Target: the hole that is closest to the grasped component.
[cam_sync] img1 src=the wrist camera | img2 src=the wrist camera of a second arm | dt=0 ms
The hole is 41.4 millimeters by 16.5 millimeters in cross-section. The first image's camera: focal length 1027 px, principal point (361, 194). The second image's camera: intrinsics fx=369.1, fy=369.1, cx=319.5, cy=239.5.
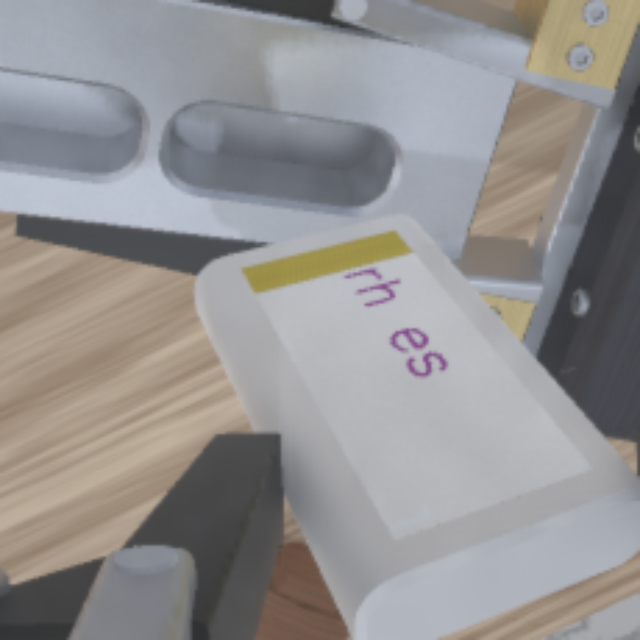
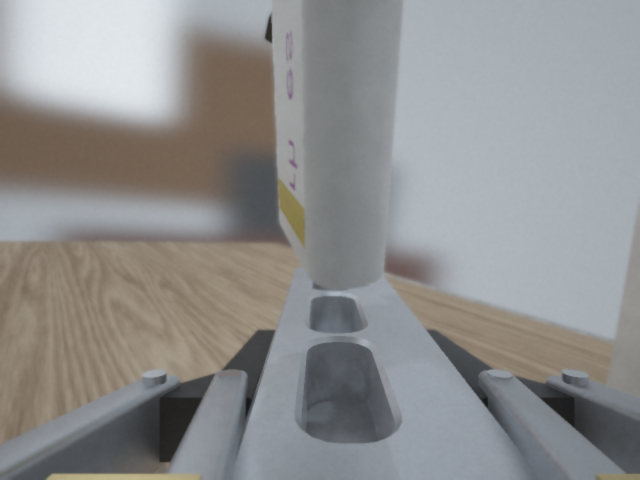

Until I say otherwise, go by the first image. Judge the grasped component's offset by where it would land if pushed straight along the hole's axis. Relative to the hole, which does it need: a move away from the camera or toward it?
toward
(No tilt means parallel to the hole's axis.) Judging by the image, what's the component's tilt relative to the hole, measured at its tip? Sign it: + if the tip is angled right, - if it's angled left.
-13.2°
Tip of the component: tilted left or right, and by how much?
Left by 13.2°
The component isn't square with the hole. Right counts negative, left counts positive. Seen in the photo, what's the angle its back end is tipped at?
-13.2°
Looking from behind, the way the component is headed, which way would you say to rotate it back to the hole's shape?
Clockwise.
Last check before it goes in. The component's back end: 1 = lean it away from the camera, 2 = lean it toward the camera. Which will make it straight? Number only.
2
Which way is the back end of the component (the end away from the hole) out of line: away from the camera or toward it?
Away from the camera
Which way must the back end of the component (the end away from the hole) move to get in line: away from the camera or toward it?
Toward it
